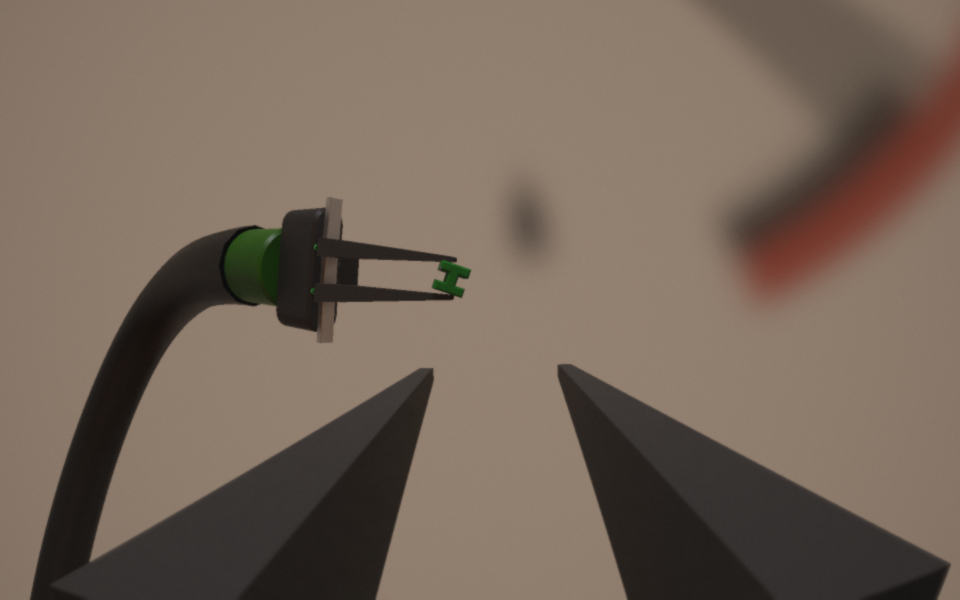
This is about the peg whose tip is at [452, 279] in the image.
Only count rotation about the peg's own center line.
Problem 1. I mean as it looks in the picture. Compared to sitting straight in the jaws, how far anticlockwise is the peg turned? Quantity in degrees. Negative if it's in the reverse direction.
-15
